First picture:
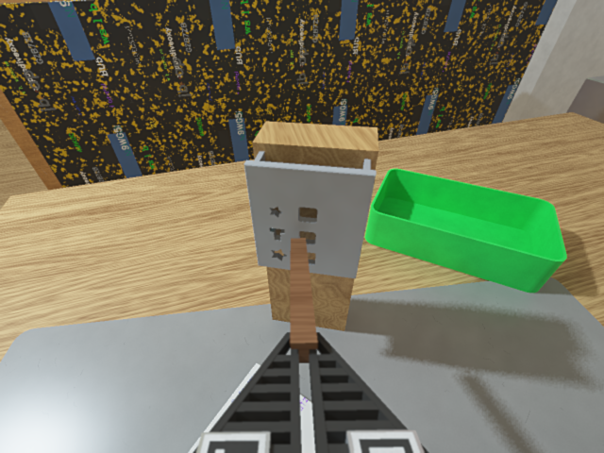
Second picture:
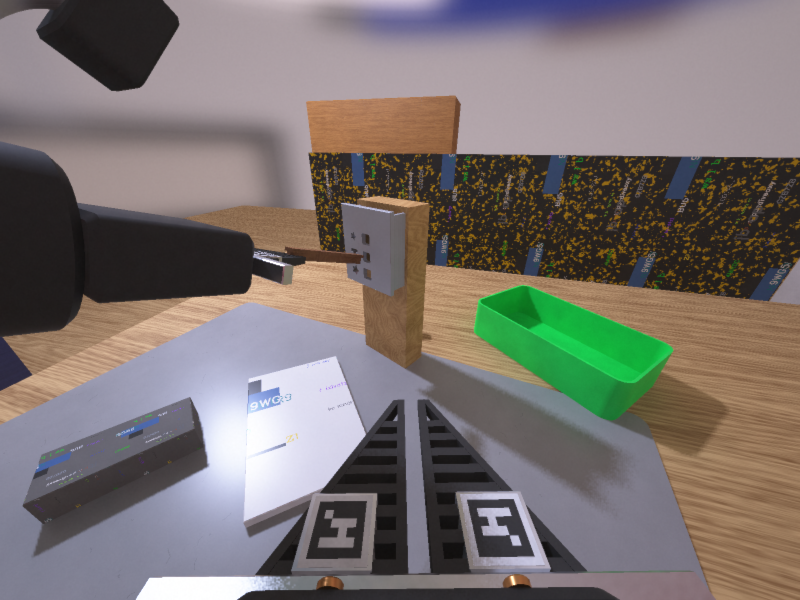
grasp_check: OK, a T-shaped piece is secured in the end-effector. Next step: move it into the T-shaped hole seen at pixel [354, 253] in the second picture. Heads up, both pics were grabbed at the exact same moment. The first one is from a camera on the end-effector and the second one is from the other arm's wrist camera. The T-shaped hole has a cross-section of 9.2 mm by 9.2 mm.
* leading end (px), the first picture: [298, 244]
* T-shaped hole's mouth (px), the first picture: [277, 234]
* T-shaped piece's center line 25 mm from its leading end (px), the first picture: [299, 265]
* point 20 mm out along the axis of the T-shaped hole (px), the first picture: [269, 258]
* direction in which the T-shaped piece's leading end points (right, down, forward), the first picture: [0.00, -0.37, 0.93]
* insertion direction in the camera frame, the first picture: [0.19, -0.65, 0.74]
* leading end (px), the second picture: [359, 259]
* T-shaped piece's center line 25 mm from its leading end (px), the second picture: [342, 257]
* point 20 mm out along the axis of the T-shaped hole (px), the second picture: [338, 258]
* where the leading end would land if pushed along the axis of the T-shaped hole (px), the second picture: [363, 257]
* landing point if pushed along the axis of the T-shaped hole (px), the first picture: [299, 239]

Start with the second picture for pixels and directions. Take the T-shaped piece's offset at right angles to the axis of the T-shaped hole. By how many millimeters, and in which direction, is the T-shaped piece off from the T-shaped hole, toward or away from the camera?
12 mm toward the camera

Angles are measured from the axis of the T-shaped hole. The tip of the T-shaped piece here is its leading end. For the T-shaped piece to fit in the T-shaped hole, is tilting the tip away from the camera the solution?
No

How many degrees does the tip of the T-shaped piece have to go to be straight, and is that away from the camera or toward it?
18°, toward the camera

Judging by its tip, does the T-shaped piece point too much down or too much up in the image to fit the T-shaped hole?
down

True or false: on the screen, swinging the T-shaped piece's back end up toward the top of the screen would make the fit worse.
True

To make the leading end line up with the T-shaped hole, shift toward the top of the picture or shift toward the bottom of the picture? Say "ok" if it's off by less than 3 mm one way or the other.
up

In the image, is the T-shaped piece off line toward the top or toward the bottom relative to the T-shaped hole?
Toward the bottom

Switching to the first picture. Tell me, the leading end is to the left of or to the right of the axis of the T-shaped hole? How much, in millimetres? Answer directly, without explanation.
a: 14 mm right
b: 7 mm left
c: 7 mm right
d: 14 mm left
a

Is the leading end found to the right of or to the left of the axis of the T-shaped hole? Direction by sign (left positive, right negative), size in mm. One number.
-14

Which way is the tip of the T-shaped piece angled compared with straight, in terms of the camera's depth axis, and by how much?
Away from the camera, 22°
